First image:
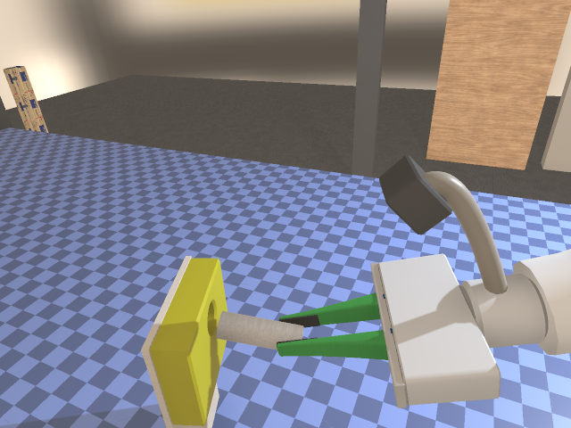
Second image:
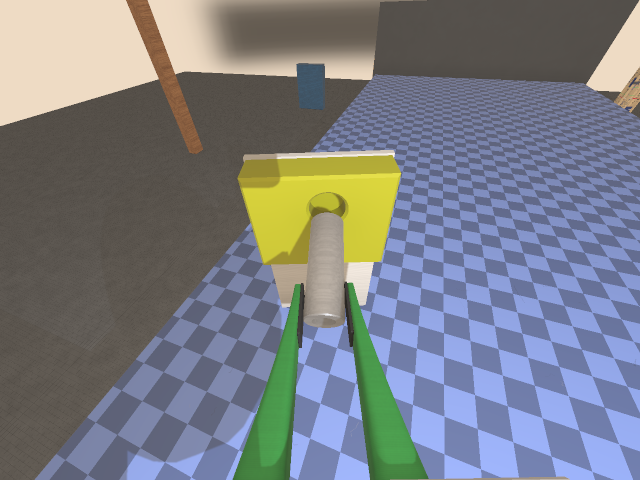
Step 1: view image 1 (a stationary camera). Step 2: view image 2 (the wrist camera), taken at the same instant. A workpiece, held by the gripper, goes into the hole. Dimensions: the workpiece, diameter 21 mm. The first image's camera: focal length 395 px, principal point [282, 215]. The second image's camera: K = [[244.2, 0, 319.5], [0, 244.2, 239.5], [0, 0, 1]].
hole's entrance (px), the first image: [212, 317]
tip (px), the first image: [220, 324]
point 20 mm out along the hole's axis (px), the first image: [238, 318]
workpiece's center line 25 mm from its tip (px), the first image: [251, 330]
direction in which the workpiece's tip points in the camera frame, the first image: [-0.98, -0.17, 0.05]
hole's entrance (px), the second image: [327, 210]
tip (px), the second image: [327, 223]
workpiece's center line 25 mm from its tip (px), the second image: [326, 255]
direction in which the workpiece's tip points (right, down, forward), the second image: [0.04, -0.81, 0.59]
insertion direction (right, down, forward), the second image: [-0.01, -0.70, 0.71]
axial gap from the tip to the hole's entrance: 5.3 mm
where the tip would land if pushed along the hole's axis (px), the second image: [326, 218]
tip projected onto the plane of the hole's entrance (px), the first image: [213, 324]
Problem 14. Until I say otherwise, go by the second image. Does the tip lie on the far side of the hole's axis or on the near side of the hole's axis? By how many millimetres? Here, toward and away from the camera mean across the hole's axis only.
far side, 6.8 mm
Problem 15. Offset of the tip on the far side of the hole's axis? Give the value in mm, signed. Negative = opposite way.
6.8
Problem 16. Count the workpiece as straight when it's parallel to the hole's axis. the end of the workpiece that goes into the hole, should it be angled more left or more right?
left
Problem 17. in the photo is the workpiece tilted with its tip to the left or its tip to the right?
right
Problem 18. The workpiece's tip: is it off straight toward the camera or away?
Toward, by 9°.
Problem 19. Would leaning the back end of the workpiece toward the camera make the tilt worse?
No
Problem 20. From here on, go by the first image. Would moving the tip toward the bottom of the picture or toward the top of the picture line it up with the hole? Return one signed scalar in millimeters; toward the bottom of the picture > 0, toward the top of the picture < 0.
-5.0
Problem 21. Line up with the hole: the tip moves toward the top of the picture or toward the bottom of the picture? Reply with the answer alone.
up
